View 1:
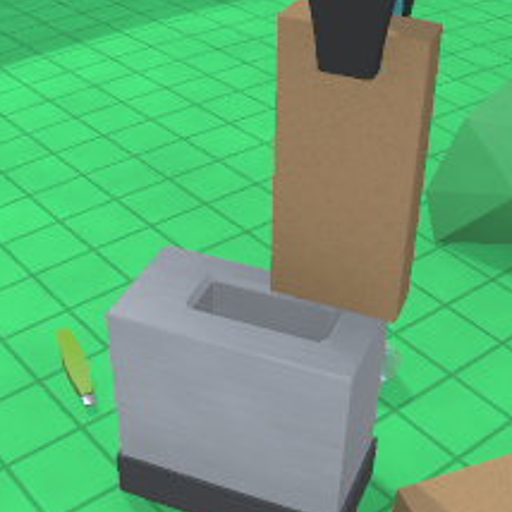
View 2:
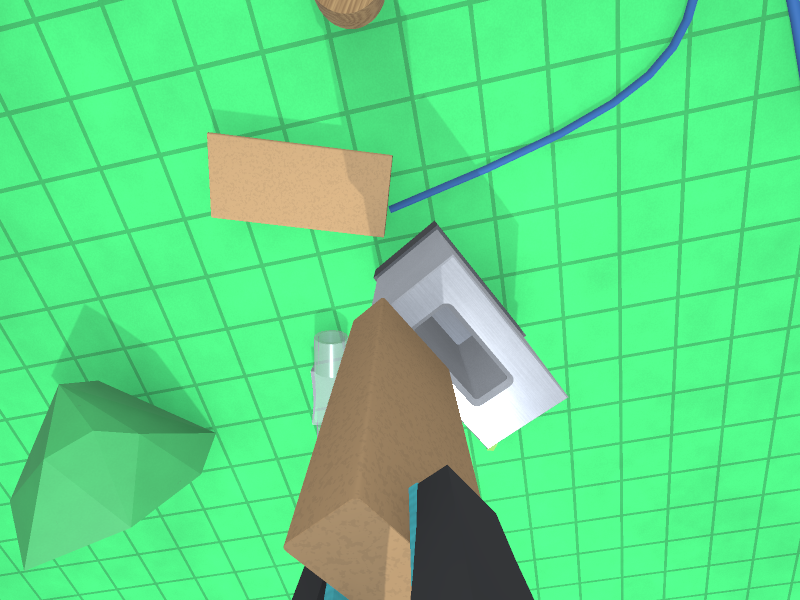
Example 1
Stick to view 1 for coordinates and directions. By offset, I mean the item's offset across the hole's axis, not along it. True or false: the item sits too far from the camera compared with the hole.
True

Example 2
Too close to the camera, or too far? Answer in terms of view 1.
Too far.

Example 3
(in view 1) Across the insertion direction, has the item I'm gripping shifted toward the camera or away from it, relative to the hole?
It has shifted away from the camera.

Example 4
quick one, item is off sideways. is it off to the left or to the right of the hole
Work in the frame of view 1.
to the right
